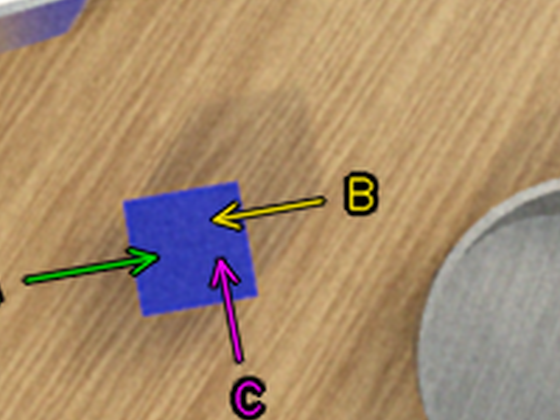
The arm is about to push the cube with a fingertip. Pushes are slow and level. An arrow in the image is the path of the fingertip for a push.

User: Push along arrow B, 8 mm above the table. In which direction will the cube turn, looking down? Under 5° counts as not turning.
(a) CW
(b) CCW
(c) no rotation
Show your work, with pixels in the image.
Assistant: The push goes from [321, 201] to [215, 219].
In the image, it goes mostly left.
The center of mass is at [189, 250].
The push's line passes above the center of mass.
Pushing left, above the center of mass, turns it counterclockwise.
Answer: b
